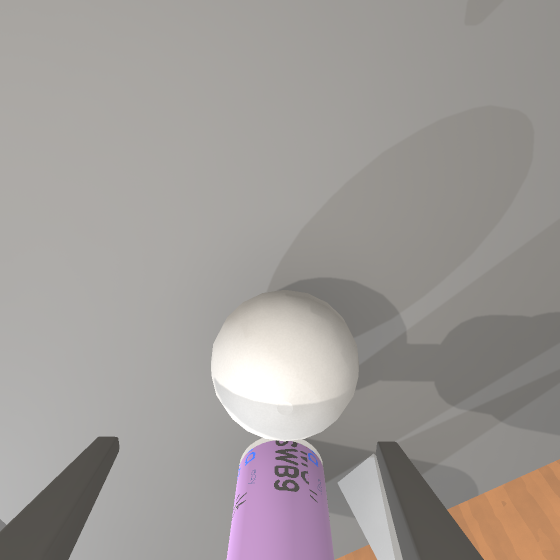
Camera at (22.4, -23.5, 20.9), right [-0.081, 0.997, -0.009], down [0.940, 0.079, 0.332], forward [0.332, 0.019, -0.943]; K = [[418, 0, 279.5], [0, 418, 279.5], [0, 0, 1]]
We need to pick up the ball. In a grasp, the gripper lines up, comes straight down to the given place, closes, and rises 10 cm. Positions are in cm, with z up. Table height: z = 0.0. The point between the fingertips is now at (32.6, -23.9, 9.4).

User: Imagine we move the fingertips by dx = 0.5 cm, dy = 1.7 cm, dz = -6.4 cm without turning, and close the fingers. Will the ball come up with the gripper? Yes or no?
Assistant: Yes

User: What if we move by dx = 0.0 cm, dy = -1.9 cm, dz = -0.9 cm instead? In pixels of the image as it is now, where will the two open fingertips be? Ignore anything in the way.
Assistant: (75, 422) and (319, 426)

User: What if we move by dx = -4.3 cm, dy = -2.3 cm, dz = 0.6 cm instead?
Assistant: (25, 333) and (325, 338)

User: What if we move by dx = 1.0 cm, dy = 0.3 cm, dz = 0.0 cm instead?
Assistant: (129, 466) and (380, 470)

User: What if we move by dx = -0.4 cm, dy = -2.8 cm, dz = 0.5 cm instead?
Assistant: (26, 437) and (297, 441)
